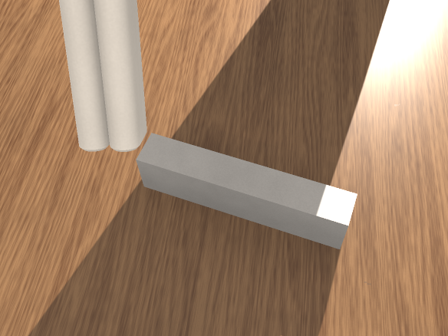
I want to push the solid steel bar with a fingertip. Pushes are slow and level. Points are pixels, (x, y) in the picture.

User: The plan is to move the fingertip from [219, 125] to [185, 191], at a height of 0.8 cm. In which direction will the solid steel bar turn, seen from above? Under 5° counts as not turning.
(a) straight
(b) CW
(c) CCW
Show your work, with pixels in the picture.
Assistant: In the picture, it goes mostly down.
The center of mass is at [243, 190]. Projected to the push's height, it's at [243, 195].
The push's line passes left of the center of mass.
Pushing down, left of the center of mass, turns it counterclockwise.
Answer: c
